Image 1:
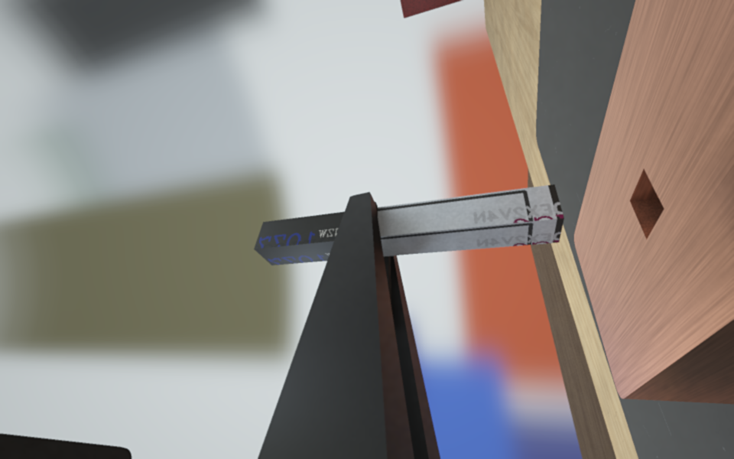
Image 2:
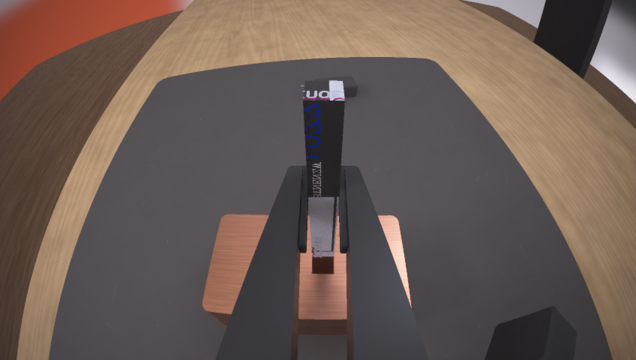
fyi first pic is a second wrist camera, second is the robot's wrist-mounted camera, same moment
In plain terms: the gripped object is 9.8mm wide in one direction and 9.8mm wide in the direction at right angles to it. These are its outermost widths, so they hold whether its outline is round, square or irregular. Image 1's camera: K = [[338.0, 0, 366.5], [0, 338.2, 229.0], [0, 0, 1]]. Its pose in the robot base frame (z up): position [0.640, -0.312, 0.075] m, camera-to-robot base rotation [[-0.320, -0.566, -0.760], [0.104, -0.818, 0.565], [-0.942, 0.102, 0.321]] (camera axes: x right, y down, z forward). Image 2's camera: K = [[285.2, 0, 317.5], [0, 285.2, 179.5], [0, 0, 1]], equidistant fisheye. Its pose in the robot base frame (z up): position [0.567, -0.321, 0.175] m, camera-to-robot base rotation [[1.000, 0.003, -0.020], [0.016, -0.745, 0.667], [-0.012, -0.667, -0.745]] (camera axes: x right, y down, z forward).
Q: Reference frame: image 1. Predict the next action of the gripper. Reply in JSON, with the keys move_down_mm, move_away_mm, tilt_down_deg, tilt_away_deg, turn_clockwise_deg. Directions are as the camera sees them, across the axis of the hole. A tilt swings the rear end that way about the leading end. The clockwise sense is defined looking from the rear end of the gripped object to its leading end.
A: {"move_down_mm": 0.0, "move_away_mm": 0.0, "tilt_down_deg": 0, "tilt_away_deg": 0, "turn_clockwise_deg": 0}
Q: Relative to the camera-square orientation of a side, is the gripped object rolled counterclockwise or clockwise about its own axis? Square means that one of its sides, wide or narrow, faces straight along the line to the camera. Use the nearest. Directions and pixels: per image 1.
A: Counterclockwise
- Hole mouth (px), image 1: (645, 204)
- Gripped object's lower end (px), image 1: (556, 213)
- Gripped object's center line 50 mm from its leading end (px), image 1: (358, 234)
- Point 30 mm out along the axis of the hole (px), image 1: (499, 219)
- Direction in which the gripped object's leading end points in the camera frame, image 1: [0.94, -0.10, -0.32]
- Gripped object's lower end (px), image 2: (323, 248)
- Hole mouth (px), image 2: (323, 263)
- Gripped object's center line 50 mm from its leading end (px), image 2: (323, 173)
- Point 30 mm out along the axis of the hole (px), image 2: (323, 234)
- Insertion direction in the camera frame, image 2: [0.01, 0.67, 0.74]
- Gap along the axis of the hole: 17.3 mm
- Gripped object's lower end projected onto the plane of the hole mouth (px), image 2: (323, 264)
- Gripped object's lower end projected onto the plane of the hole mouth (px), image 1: (645, 204)
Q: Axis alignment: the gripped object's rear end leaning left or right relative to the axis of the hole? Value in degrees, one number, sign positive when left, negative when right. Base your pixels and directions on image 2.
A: 0
